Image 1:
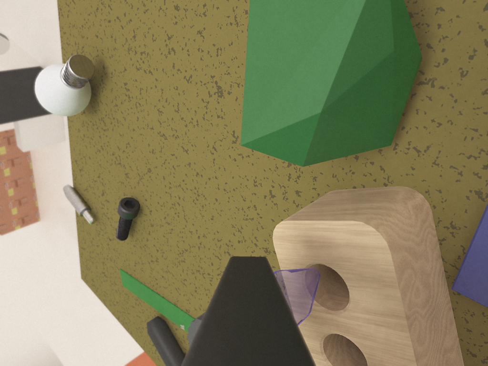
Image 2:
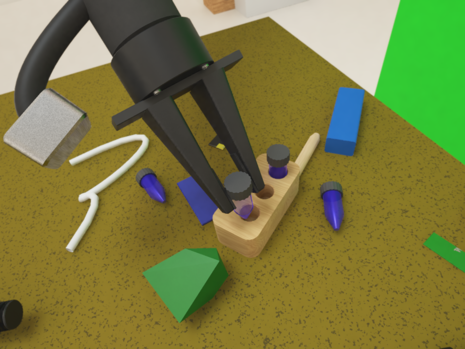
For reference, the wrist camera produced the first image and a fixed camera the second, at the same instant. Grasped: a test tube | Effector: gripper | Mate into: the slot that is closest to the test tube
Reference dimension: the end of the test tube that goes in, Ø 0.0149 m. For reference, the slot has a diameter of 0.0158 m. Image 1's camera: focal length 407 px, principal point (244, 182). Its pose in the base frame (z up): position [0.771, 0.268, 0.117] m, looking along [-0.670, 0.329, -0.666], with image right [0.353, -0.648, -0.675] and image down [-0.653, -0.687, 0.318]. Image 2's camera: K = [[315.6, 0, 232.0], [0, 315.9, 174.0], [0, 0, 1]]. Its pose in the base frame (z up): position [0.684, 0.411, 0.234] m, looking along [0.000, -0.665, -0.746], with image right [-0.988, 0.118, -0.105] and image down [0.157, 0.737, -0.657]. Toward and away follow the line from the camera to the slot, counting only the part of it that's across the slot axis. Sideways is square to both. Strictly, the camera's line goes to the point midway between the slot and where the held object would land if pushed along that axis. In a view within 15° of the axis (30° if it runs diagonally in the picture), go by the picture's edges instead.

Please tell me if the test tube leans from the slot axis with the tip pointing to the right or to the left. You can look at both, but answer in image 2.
Right
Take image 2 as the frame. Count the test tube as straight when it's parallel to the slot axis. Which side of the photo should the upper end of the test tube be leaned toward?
The right.
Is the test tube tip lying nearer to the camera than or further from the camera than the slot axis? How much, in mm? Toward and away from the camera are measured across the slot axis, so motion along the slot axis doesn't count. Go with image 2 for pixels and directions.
Nearer, 5.2 mm
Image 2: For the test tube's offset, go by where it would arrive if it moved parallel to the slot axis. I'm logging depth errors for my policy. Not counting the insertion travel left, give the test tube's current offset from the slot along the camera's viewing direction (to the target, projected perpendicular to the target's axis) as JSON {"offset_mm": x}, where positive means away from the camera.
{"offset_mm": -5.2}
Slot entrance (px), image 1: (324, 288)
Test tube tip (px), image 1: (314, 273)
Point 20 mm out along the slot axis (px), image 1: (284, 325)
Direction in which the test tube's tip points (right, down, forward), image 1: [0.65, -0.29, 0.70]
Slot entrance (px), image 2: (249, 212)
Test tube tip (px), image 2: (245, 216)
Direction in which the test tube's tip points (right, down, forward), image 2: [0.16, 0.65, 0.74]
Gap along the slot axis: 2.2 mm
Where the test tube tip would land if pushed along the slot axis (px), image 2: (245, 218)
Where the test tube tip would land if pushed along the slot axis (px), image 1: (318, 270)
